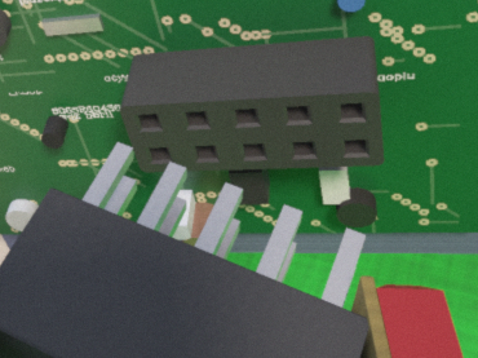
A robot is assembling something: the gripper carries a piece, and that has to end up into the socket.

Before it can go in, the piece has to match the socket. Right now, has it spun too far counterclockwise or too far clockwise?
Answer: clockwise

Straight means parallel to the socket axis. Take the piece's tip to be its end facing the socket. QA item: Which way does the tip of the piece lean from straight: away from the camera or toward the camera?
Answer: The tip leans 6° toward the camera.

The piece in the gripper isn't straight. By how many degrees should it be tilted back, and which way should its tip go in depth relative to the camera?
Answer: 6°, tip away from the camera

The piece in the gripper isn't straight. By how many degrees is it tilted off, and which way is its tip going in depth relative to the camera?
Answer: 6°, tip toward the camera

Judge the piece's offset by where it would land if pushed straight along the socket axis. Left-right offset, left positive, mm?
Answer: 1.6 mm

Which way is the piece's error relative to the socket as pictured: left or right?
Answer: Left

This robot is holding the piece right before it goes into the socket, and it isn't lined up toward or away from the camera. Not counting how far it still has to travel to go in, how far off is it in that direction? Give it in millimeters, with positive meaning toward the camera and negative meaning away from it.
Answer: +7.7 mm

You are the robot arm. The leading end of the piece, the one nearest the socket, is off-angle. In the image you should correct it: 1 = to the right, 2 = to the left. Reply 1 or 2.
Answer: 2

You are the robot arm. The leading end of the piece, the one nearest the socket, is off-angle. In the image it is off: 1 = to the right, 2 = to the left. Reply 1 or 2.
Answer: 1
